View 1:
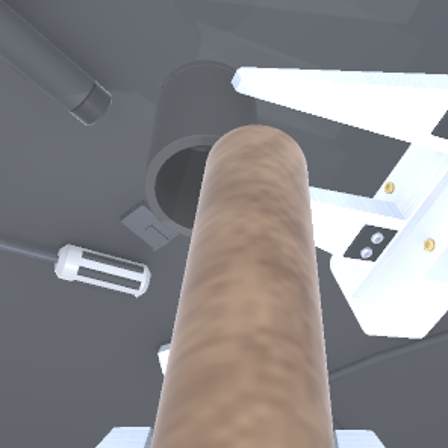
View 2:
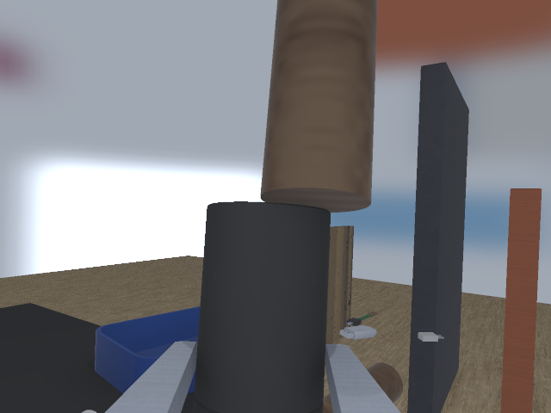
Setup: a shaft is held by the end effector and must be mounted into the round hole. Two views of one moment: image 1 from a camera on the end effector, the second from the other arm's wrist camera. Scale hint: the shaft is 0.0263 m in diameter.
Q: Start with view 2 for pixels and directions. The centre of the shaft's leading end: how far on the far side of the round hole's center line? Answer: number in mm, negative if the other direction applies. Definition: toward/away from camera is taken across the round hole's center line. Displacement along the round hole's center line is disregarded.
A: -9.1

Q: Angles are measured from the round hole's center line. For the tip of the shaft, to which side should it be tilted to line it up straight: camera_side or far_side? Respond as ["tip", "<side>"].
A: ["tip", "far_side"]

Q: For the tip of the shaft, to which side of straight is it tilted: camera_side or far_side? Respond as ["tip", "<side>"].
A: ["tip", "camera_side"]

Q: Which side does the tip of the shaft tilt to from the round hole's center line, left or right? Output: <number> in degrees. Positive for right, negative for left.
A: -1

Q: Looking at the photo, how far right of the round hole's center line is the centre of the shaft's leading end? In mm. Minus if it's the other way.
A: +11.4
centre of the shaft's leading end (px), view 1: (256, 172)
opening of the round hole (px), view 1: (205, 189)
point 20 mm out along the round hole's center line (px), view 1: (204, 234)
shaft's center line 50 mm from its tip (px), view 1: (250, 288)
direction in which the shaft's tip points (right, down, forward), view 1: [0.02, -0.50, 0.87]
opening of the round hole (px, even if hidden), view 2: (268, 209)
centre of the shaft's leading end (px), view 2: (314, 201)
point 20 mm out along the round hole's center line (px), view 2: (272, 135)
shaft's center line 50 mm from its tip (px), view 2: (325, 17)
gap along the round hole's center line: 1.5 mm
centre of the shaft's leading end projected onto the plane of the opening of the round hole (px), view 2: (314, 207)
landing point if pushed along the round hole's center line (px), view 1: (256, 169)
